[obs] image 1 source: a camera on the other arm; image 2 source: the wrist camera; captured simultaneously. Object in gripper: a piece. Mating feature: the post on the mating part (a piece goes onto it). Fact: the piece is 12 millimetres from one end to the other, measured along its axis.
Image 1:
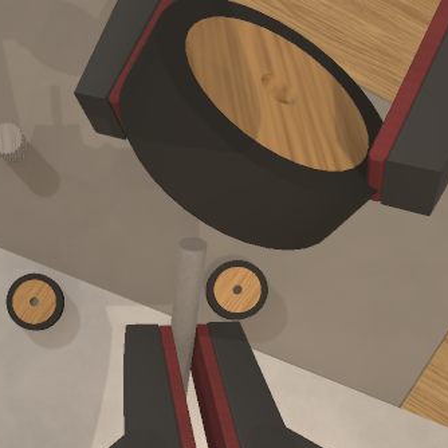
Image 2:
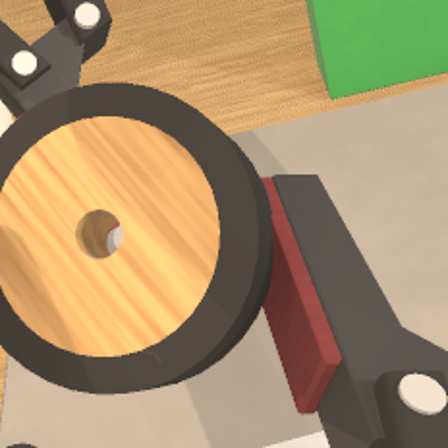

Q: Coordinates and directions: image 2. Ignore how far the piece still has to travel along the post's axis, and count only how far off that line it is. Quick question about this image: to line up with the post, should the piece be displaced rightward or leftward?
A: It should be displaced rightward.
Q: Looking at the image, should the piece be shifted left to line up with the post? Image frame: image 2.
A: No
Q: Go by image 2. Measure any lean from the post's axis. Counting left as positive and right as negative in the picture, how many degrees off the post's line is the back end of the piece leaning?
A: 29.5°
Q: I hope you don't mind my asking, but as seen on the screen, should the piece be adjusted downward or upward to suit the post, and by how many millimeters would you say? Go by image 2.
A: Upward, 2.2 mm
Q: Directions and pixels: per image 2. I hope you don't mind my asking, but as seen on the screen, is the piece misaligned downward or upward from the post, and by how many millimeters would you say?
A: Downward, 2.2 mm
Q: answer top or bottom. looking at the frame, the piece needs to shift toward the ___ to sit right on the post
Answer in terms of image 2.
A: top
